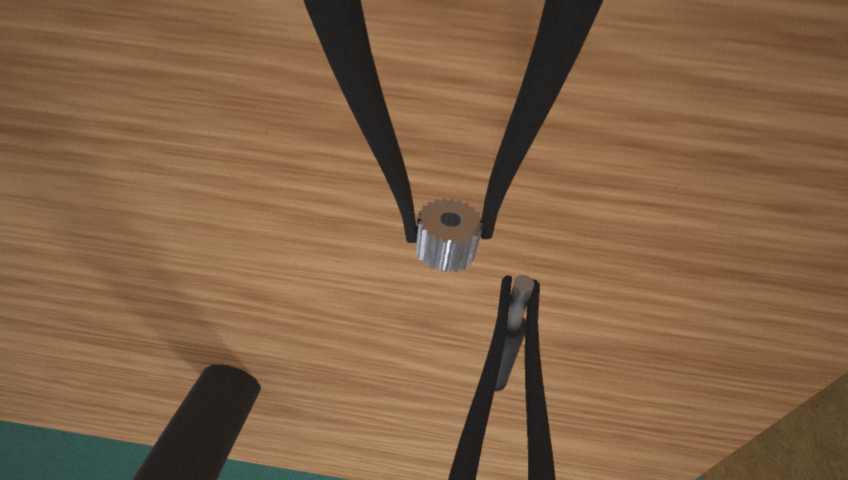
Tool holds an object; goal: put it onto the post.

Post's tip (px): (524, 282)
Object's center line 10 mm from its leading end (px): (448, 231)
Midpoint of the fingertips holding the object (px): (448, 235)
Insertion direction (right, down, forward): [0.05, 0.63, 0.77]
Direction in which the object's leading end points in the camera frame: [-0.08, 0.69, 0.72]
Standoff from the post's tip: 0.007 m
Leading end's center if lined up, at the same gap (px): (527, 272)
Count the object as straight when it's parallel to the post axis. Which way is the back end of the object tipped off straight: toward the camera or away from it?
The back end is tipped away from the camera.
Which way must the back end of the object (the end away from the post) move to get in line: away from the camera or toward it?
Toward it
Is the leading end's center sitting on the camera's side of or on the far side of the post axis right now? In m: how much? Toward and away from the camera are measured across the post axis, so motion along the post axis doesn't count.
0.006 m to the far side
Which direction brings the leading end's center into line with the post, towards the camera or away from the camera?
Towards
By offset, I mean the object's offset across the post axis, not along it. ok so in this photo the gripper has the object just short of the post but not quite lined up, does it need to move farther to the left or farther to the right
farther to the right
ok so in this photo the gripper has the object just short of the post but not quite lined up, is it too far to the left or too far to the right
too far to the left
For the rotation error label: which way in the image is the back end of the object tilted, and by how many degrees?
Right, 6°
